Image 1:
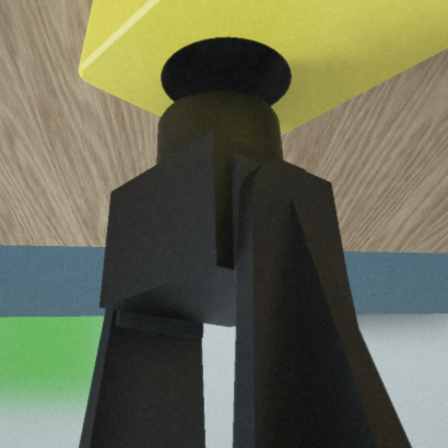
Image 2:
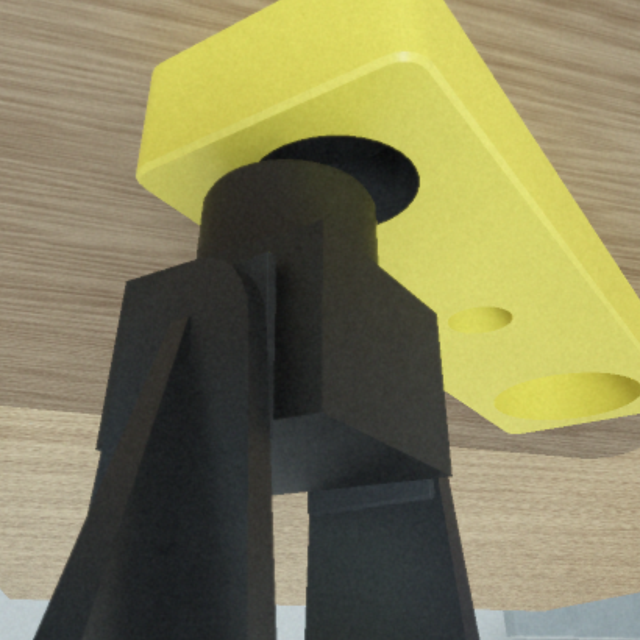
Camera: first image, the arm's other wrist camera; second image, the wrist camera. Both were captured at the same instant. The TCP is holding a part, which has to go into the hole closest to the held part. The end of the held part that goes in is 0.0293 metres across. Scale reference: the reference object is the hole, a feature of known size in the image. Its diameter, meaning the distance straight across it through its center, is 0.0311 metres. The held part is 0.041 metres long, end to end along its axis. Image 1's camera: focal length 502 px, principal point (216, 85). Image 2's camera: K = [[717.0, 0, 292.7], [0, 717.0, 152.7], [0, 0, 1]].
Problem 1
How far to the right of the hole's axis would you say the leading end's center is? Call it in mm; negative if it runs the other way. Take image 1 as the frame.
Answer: -1.9
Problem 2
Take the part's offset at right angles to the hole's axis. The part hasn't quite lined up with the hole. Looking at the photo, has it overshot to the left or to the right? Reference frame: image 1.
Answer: It has overshot to the left.
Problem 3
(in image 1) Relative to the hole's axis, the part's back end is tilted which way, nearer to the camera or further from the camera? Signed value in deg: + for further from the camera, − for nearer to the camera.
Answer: 1
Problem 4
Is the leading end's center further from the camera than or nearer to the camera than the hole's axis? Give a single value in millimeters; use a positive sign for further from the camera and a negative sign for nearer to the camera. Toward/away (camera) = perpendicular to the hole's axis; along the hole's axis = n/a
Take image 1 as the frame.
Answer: 8.5
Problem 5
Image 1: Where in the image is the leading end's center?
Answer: (218, 123)
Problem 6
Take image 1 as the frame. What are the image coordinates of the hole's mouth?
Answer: (226, 81)
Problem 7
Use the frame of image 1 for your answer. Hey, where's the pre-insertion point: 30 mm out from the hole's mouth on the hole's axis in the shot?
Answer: (227, 198)
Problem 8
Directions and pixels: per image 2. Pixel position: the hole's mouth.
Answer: (333, 188)
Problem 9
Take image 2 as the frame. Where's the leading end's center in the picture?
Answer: (289, 206)
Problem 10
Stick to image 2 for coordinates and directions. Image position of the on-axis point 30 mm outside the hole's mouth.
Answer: (339, 348)
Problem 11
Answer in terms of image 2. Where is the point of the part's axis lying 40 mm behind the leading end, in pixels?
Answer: (279, 454)
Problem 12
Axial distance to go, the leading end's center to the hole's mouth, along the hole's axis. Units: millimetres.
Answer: 6.3 mm
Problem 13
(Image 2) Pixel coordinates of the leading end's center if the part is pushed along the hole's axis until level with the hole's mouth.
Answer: (289, 176)
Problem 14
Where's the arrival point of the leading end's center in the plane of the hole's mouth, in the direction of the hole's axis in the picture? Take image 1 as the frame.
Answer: (218, 102)
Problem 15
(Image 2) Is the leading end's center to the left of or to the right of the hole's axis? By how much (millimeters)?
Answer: left, 7.7 mm
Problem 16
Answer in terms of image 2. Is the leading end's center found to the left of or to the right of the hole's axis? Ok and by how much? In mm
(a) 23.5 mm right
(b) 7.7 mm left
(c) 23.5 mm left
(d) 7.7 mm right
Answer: b
